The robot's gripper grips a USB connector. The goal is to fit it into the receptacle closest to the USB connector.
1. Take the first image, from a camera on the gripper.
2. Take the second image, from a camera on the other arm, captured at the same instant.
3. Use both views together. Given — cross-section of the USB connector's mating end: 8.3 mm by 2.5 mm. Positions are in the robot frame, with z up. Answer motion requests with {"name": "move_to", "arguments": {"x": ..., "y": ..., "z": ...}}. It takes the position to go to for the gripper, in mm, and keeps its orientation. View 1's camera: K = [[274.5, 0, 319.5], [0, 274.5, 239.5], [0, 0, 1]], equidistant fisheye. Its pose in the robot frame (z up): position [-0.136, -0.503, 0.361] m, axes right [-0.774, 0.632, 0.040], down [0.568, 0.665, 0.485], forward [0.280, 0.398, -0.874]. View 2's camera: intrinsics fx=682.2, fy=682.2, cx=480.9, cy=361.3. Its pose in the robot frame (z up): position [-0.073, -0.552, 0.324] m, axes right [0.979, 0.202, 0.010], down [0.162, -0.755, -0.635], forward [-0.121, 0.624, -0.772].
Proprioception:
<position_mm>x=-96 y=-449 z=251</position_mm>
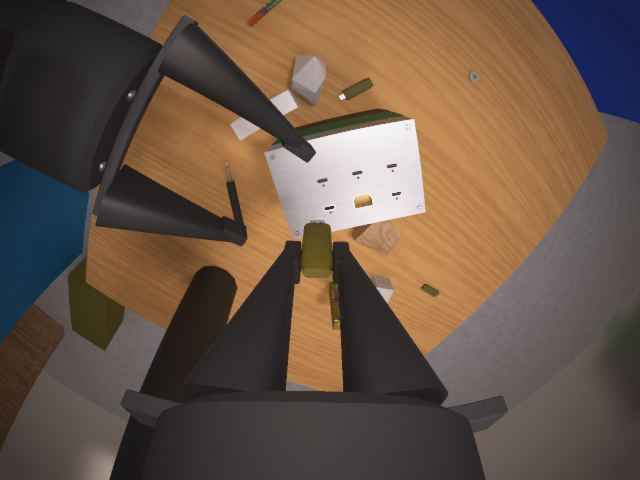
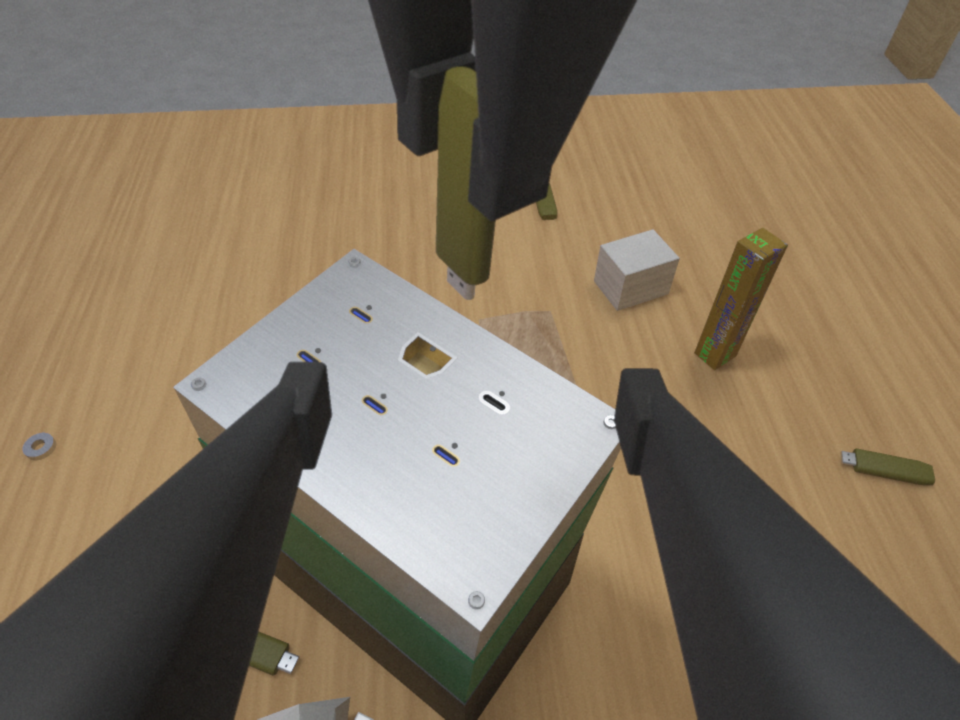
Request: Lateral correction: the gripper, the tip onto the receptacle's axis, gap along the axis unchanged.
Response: {"name": "move_to", "arguments": {"x": -97, "y": -449, "z": 251}}
